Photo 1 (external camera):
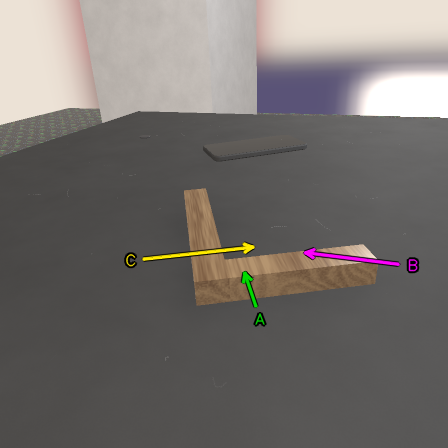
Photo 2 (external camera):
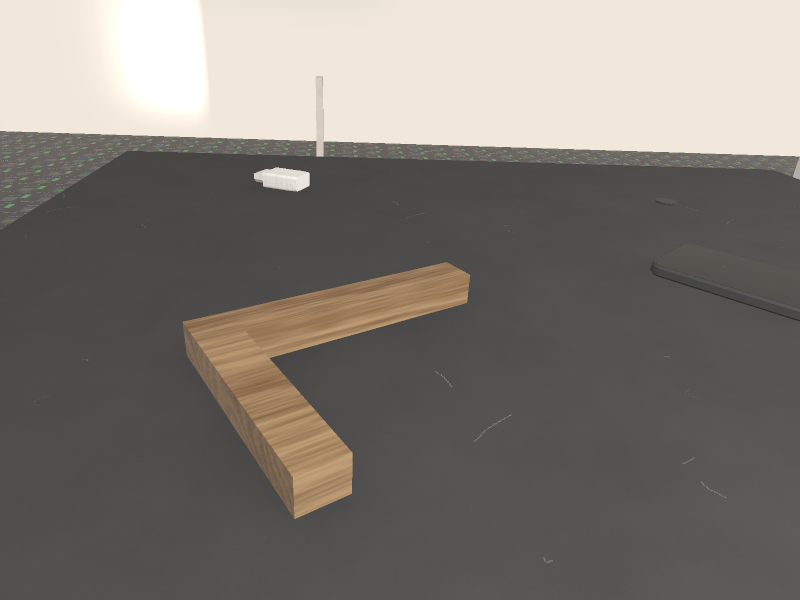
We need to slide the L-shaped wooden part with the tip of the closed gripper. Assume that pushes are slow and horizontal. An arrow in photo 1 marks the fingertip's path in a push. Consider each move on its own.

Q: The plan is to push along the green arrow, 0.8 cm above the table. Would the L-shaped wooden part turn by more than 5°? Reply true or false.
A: false

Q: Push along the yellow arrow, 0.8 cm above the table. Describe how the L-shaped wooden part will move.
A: It slides along with almost no turn.

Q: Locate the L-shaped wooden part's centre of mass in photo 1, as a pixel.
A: [235, 246]
